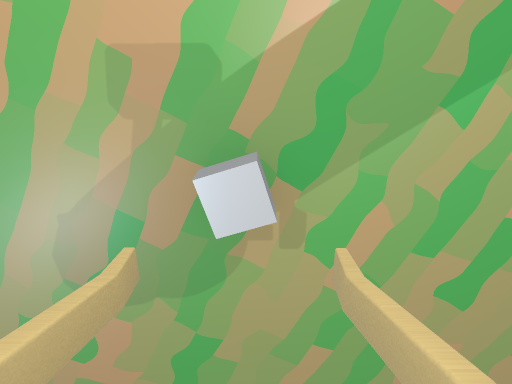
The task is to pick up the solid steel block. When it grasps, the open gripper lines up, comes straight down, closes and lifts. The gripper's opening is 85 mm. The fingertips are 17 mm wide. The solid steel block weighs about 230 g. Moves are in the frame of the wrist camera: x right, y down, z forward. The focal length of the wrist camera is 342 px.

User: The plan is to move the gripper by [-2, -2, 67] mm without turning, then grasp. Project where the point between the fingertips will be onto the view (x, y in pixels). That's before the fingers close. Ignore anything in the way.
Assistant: [239, 239]

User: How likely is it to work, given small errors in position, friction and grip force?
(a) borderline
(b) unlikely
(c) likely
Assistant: b
